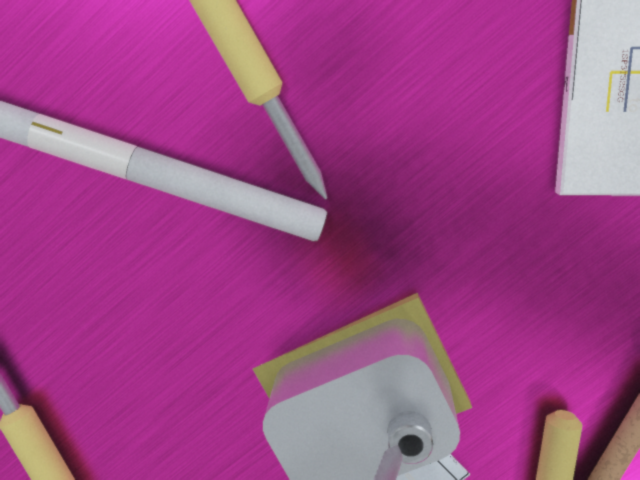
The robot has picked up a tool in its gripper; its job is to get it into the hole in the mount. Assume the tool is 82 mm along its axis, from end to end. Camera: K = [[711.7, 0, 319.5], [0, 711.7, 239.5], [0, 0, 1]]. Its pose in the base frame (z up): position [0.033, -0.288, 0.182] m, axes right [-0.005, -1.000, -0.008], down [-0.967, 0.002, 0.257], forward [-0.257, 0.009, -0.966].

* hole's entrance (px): (410, 445)
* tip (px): (397, 446)
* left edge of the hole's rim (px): (397, 446)
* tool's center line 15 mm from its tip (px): (387, 472)
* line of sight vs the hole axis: 33 deg
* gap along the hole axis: 2.2 mm
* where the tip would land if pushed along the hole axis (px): (396, 440)

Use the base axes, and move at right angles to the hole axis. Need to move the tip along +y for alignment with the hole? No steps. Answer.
no

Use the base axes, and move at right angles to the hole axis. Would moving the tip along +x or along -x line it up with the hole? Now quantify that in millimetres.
-x, 1.2 mm

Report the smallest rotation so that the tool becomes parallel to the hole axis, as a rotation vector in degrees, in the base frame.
[10, -10, 1]

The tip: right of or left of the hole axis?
left

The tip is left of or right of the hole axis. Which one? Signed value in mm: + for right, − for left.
-3.2

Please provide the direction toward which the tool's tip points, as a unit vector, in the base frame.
[-0.15, -0.24, -0.96]

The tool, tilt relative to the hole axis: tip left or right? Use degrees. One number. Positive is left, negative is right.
-9

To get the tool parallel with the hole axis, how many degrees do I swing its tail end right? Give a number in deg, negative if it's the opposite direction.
9

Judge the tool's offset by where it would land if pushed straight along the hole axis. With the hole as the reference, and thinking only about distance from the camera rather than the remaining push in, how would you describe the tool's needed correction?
Further from the camera

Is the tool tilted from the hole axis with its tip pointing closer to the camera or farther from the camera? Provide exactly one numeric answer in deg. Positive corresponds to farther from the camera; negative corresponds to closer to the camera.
11

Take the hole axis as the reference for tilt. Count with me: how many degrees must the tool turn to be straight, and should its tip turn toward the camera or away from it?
11 degrees, toward the camera.
